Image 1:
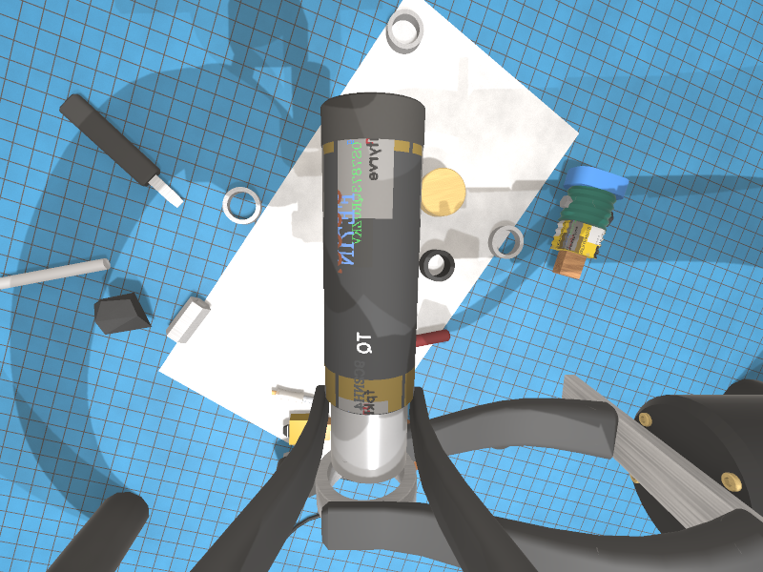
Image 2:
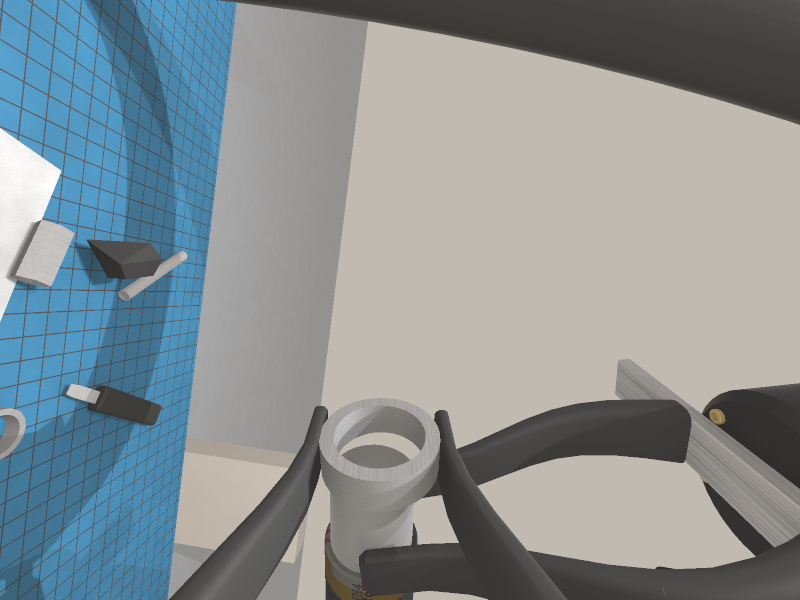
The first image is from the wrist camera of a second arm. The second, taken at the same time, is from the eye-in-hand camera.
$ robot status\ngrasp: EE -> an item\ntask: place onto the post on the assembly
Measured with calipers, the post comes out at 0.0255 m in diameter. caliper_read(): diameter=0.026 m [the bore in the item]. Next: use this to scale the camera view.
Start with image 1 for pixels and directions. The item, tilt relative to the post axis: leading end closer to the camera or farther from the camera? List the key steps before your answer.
Leading end at (365, 469)
10 mm back along its center line: (366, 494)
If it were straight, that would be at (365, 495)
The difference has a component of 0.8 px farther from the camera
At about 2.16 px/mm, that's 0.8 / 2.16 = 0.4 mm
Its back end leans asin(0.4 / 10) = 2° that way, so its leading end points closer to the camera
Answer: Closer
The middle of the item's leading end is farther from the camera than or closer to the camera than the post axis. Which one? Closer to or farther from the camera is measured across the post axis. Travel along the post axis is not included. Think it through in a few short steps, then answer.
Image 1: leading end at (365, 469), post at (368, 457)
Image 2: leading end at (380, 462), post at (373, 473)
Let g be the gap along the axis, d the offset away from image 1's camera, and s the offset to the right in image 1
s ≈ -0.9 mm
In image 1 it looks 3.9 mm out along the axis: 0.81 g - 0.58 d = 3.9
In image 2 it looks 1.9 mm across the axis (right is positive): -1.0 d = 1.9
Solving: g = 3.5 mm, d = -1.9 mm
Answer: Closer
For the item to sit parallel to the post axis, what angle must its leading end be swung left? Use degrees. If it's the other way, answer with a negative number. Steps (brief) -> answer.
Leading end at (365, 469)
10 mm back along its center line: (366, 494)
If it were straight, that would be at (365, 495)
The difference has a component of 1.1 px right
At about 2.91 px/mm, that's 1.1 / 2.91 = 0.4 mm
Its back end leans asin(0.4 / 10) = 2° that way, so its leading end points left
Answer: -2
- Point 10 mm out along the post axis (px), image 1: (368, 482)
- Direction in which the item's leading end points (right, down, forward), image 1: [-0.03, -0.97, -0.23]
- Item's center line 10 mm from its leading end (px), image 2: (379, 434)
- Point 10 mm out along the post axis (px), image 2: (374, 445)
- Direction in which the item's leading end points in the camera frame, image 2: [0.00, 0.93, 0.36]
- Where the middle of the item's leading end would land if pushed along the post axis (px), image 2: (379, 471)
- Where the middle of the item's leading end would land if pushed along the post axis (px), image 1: (365, 460)
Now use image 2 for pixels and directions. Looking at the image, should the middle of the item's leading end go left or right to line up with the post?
Left
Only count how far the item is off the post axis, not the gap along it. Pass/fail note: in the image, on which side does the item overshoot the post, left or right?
Right
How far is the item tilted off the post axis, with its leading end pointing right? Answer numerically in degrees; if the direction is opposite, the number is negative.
2
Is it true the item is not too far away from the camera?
No
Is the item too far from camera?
Yes
